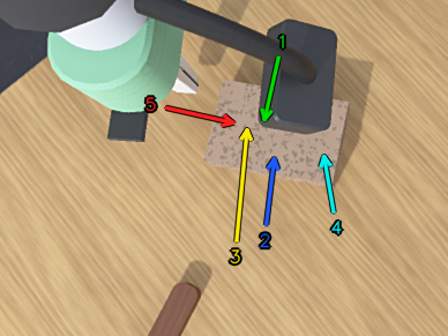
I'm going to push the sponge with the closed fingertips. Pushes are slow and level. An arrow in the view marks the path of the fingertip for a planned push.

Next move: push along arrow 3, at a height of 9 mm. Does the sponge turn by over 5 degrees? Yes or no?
Yes

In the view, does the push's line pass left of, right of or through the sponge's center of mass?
Left of it
